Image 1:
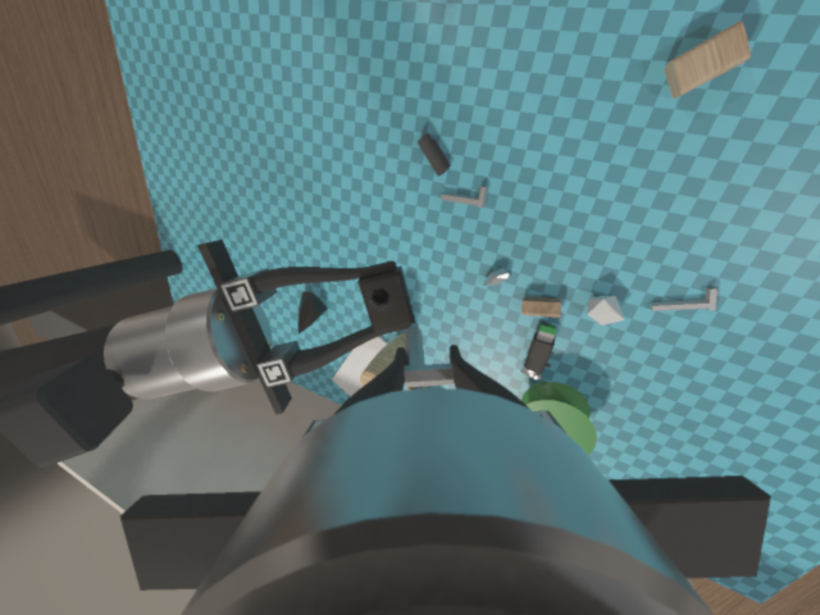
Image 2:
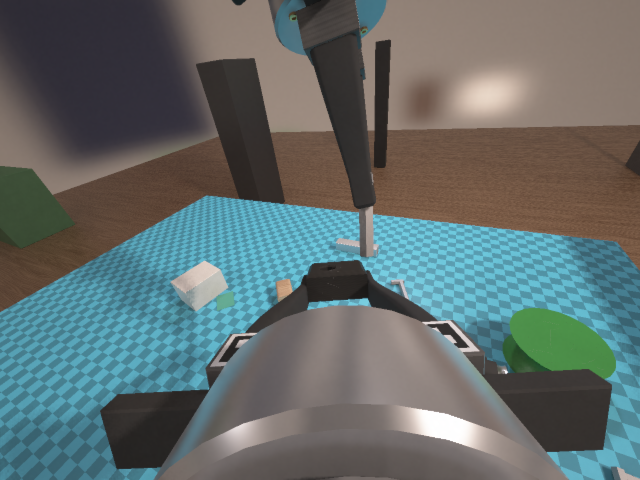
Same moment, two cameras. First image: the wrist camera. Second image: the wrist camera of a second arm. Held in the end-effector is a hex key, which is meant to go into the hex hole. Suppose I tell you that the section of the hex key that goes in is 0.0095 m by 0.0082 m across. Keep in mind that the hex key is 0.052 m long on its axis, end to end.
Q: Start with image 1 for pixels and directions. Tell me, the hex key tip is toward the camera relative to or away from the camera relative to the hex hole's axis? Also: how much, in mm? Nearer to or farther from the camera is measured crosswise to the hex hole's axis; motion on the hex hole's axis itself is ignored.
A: Away, 18.9 mm

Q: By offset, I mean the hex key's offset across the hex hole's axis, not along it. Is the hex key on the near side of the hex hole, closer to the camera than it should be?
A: No

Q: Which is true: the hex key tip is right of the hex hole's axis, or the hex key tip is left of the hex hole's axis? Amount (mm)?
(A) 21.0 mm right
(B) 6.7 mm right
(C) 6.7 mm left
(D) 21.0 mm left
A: A

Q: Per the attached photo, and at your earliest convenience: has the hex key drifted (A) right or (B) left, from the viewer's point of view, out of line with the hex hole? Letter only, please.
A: A

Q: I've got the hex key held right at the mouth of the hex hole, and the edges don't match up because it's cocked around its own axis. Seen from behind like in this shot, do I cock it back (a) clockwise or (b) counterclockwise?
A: b

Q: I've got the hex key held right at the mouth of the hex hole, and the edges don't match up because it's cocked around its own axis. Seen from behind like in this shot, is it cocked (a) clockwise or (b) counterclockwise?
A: a
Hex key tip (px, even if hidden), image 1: (414, 331)
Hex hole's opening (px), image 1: (380, 296)
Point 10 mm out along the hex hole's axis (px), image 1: (379, 301)
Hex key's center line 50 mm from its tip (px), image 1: (415, 378)
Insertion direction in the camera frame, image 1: [-0.02, -0.32, 0.95]
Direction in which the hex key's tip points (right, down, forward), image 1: [-0.02, -0.36, 0.93]
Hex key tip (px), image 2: (366, 255)
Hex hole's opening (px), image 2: (327, 267)
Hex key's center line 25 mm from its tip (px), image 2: (366, 216)
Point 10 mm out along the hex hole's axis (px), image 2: (325, 250)
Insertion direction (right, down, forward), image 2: [0.09, 0.98, 0.17]
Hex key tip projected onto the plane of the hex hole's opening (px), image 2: (367, 259)
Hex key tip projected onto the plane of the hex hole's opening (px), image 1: (413, 330)
